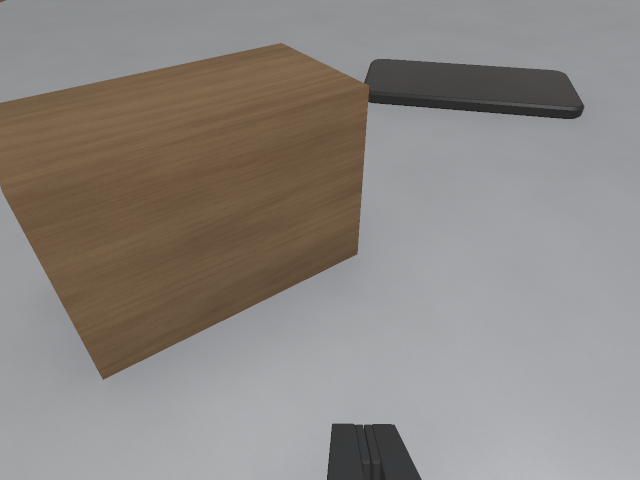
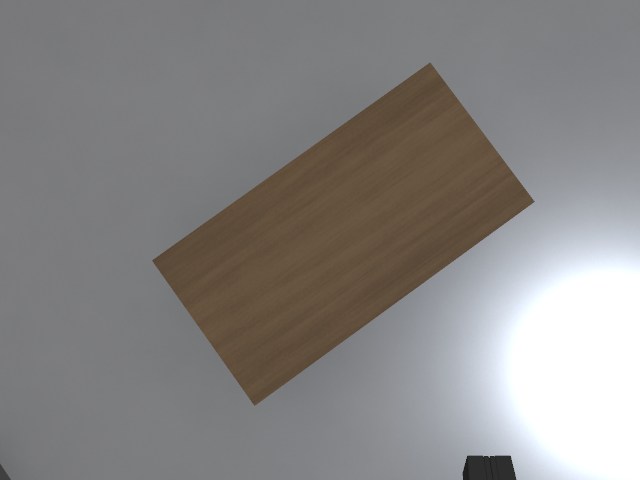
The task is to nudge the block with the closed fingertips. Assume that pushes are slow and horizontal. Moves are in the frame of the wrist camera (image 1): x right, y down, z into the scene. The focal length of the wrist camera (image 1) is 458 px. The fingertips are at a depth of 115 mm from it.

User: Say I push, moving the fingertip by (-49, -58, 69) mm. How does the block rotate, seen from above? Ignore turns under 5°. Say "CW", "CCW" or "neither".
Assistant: CCW

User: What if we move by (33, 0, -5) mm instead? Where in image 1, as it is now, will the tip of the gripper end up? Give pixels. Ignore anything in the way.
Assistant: (502, 460)

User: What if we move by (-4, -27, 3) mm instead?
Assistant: (345, 339)

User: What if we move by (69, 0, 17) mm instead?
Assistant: (597, 423)
